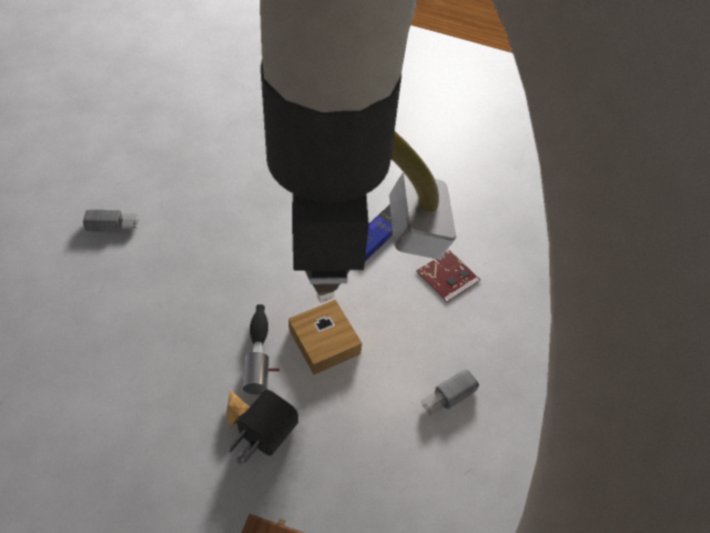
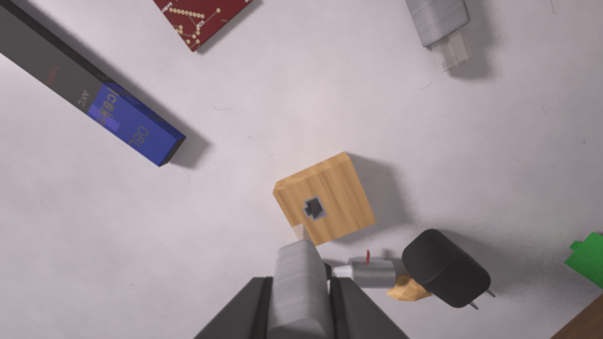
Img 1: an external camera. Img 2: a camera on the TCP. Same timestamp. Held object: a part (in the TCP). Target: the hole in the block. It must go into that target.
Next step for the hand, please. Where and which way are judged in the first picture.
Move the part 7.7 mm towards the camera. Then guide it straight in.
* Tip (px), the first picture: (325, 297)
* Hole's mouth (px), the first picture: (324, 324)
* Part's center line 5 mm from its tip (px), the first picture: (325, 293)
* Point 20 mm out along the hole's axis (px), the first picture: (324, 310)
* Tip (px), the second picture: (301, 235)
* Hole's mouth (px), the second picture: (315, 208)
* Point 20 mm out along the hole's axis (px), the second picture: (317, 229)
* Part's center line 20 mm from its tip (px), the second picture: (301, 270)
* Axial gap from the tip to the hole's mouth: 25.7 mm
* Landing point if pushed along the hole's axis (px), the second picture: (301, 207)
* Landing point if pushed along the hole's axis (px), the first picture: (324, 316)
